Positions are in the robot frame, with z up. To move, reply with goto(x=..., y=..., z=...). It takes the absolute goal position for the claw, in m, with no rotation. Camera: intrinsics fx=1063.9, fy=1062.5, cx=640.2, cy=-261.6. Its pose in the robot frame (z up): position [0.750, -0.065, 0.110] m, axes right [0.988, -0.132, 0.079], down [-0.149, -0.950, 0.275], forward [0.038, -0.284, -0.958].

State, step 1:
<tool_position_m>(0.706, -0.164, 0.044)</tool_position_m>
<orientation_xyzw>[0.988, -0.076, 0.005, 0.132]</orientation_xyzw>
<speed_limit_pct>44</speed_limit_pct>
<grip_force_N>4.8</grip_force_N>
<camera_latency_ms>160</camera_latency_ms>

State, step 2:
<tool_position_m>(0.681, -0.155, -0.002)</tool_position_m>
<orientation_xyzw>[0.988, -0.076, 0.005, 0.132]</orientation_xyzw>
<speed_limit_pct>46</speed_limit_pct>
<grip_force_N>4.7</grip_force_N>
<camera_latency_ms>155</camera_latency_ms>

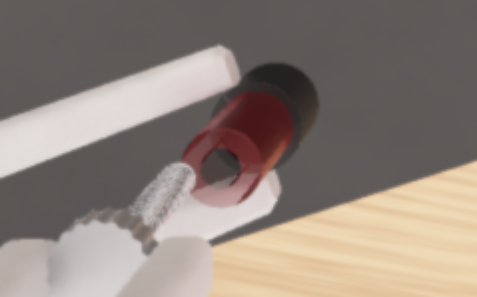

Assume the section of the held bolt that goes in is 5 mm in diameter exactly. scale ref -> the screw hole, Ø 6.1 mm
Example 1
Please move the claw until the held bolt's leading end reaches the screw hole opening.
goto(x=0.685, y=-0.158, z=-0.007)

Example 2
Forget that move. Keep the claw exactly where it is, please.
goto(x=0.681, y=-0.155, z=-0.002)
